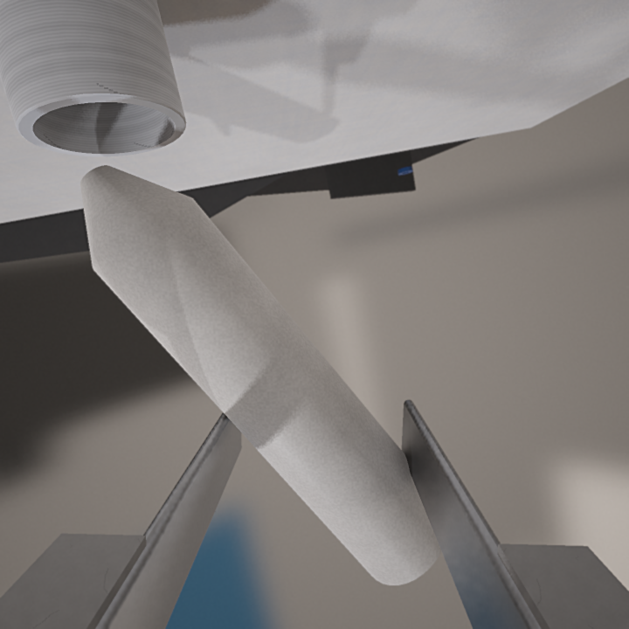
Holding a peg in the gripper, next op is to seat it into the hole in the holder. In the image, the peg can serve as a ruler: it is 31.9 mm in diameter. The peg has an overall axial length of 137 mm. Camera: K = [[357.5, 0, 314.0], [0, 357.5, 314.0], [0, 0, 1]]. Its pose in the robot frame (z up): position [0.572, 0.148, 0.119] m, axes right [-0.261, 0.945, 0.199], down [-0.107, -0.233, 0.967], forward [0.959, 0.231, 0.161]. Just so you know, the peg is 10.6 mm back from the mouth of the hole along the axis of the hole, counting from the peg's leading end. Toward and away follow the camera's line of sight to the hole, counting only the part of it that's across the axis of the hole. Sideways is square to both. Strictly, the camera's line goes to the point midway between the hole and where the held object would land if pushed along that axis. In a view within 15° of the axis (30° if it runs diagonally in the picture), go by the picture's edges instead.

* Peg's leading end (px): [97, 177]
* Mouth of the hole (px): [110, 131]
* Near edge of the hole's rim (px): [104, 102]
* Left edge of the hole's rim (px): [34, 134]
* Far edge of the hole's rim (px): [114, 153]
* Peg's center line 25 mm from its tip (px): [162, 252]
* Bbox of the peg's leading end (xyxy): [80, 165, 113, 189]
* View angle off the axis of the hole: 69 degrees
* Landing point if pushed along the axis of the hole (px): [85, 135]
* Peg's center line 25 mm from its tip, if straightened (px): [124, 271]
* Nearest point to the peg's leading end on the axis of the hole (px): [121, 173]

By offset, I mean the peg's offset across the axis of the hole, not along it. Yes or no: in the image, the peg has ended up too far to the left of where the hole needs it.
Yes

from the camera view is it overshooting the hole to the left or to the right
to the left

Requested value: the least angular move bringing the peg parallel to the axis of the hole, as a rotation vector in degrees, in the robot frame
[26, 6, 0]

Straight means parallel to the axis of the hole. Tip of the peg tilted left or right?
Left
